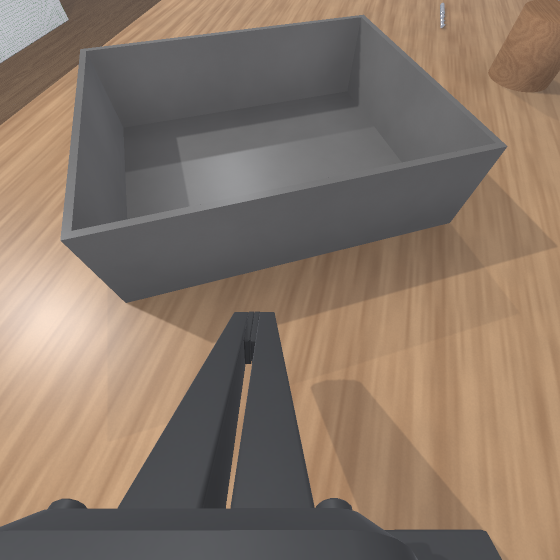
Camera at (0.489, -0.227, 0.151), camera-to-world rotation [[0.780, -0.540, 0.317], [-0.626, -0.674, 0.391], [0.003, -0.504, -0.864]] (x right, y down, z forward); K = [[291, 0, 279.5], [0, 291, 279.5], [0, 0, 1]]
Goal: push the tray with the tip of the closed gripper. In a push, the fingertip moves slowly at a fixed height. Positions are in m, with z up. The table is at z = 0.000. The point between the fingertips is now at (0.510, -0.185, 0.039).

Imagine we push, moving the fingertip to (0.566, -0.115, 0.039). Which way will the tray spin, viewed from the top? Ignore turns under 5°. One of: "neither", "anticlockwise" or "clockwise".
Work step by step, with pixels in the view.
The push goes from (254, 322) to (259, 174).
In the view, it goes mostly up.
The center of mass is at (264, 148). Projected to the push's height, it's at (263, 121).
The push's line passes through the center of mass.
Pushing up, through the center of mass, slides it with almost no turn.
Answer: neither

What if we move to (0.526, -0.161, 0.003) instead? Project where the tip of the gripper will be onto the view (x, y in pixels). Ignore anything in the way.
(257, 298)

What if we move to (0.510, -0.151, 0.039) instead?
(210, 267)
